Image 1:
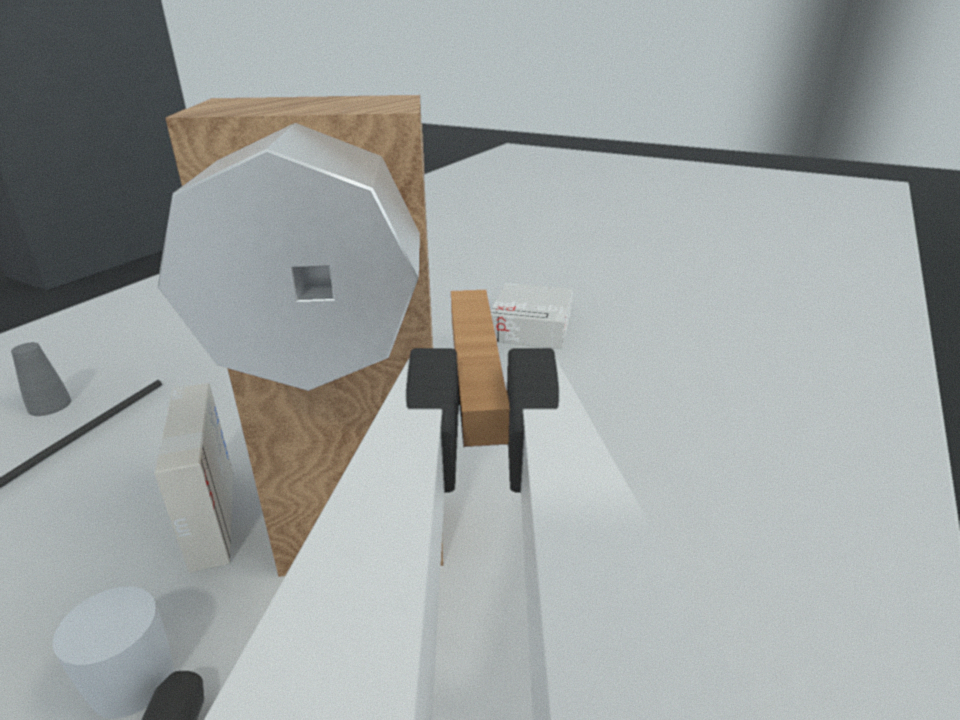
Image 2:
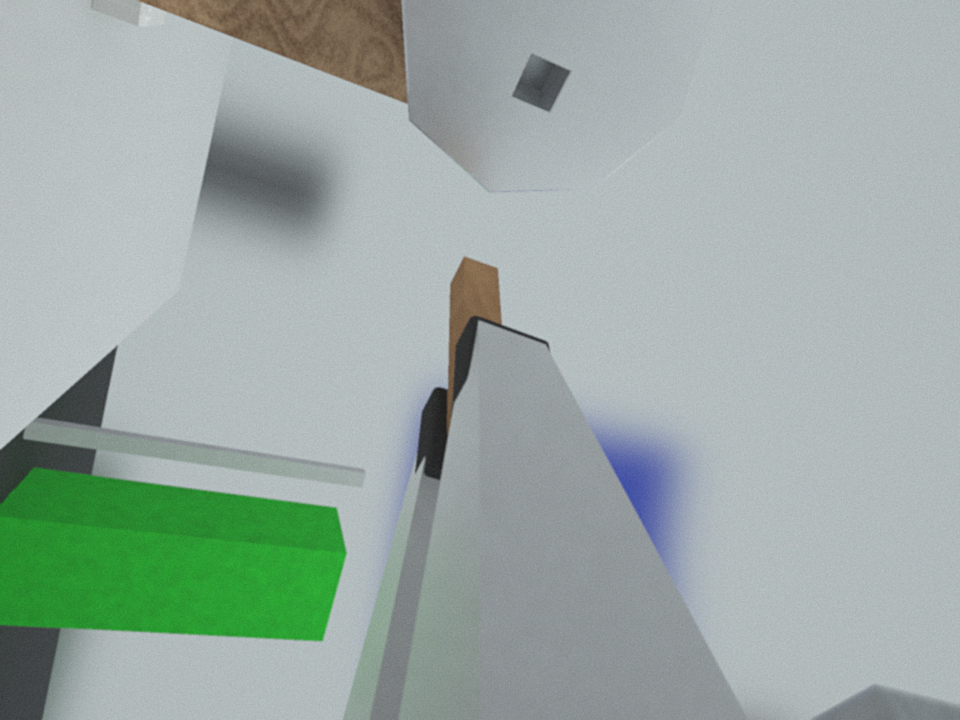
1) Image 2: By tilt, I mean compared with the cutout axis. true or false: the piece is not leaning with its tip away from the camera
false
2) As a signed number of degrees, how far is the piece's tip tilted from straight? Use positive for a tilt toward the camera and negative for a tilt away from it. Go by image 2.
-3°
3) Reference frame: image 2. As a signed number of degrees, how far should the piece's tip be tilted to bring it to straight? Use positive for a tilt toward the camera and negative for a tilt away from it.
+3°
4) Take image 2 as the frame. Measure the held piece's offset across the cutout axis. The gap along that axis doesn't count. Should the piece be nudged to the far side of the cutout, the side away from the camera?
No
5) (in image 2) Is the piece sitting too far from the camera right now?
Yes
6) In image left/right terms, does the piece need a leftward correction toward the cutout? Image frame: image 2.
No
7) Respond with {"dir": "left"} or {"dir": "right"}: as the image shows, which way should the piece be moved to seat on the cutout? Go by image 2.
{"dir": "right"}
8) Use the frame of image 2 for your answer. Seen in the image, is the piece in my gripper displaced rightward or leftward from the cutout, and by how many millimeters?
Leftward, 24 mm
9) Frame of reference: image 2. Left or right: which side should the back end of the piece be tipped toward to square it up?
Right
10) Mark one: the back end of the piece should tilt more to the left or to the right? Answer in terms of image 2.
right
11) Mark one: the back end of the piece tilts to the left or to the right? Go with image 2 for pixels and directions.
left
